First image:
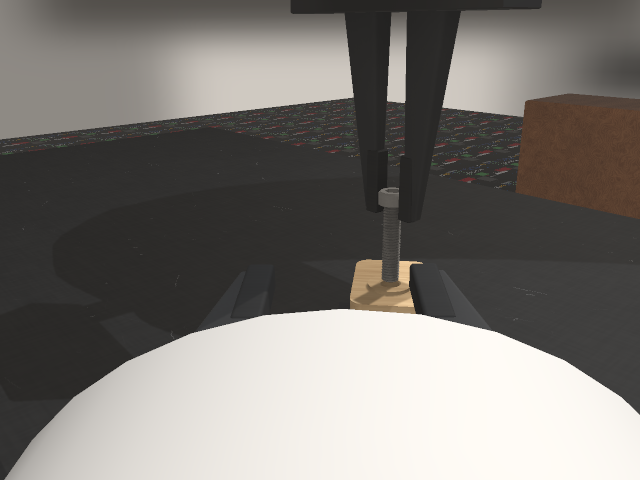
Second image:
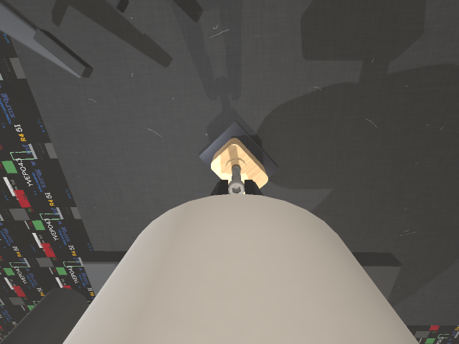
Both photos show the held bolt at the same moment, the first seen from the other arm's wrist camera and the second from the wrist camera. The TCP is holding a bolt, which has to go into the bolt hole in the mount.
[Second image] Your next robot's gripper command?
It's lined up and straight, so slide it straight in.
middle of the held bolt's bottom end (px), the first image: [390, 279]
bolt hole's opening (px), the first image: [389, 282]
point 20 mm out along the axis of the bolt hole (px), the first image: [391, 241]
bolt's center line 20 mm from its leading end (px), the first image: [391, 237]
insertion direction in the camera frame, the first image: [0.01, 0.94, 0.34]
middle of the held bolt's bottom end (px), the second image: [236, 170]
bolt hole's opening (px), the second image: [236, 169]
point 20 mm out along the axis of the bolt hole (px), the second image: [236, 177]
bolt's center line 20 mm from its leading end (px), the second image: [236, 178]
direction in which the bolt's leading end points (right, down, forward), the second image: [0.03, -0.36, 0.93]
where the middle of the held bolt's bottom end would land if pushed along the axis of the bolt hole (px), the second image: [236, 169]
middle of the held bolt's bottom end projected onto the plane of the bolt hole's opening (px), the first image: [389, 282]
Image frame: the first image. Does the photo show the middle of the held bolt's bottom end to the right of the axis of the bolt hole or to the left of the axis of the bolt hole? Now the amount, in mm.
0.1 mm right
